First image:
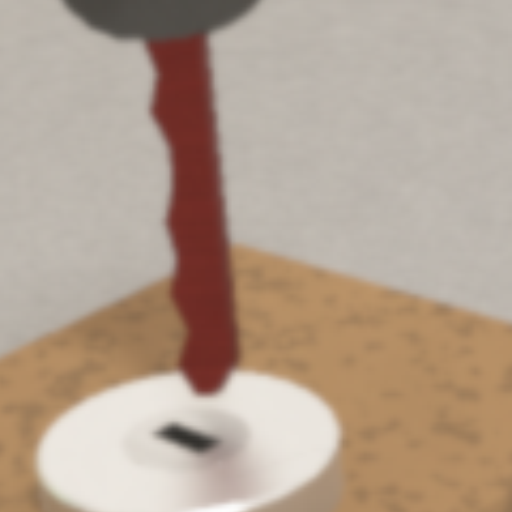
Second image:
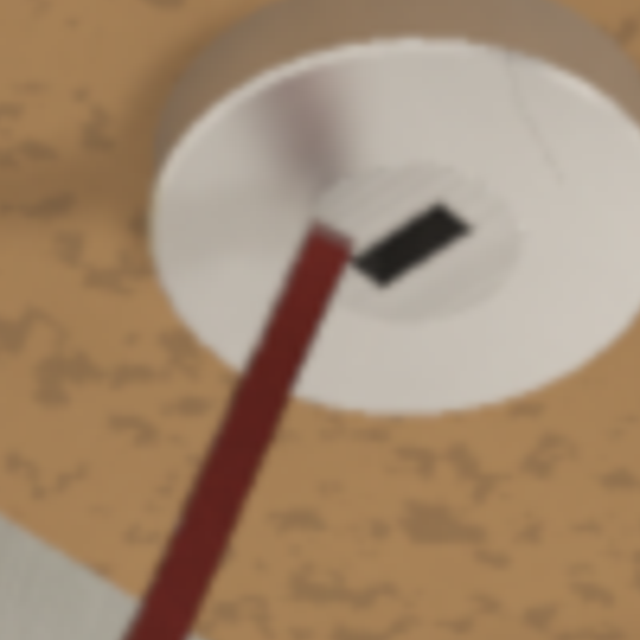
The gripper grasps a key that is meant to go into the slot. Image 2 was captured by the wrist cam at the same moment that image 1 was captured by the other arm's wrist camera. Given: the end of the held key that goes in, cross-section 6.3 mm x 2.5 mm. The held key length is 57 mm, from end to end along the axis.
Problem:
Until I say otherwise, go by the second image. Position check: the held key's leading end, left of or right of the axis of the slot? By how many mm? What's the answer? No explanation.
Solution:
Left, 4 mm

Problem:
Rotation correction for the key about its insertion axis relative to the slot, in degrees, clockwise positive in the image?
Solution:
+26.4

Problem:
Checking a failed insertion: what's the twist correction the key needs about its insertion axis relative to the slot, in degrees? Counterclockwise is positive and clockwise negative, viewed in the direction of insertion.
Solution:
-26.4°

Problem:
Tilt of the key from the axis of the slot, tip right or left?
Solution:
Right

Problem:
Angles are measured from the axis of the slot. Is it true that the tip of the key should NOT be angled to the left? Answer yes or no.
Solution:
no

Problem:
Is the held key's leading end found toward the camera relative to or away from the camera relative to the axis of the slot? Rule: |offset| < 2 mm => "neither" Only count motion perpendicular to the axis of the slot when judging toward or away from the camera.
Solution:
Toward

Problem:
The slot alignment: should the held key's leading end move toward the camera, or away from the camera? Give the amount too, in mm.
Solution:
Away, 3 mm
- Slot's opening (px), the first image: (186, 438)
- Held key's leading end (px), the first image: (209, 394)
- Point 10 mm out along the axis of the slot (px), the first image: (174, 343)
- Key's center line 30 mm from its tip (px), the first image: (176, 80)
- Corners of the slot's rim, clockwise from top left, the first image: (149, 434), (173, 421), (223, 441), (200, 455)
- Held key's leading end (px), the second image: (328, 239)
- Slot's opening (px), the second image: (410, 245)
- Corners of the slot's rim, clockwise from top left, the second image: (344, 261), (439, 199), (476, 229), (382, 290)
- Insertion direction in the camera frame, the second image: [0.02, -0.76, 0.65]
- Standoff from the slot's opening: 2 mm
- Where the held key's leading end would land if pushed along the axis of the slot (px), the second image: (327, 212)
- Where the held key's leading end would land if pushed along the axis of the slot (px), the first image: (211, 413)

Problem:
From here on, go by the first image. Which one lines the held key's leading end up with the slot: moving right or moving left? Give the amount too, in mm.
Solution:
Left, 3 mm

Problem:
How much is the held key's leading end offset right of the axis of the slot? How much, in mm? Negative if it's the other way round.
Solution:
3
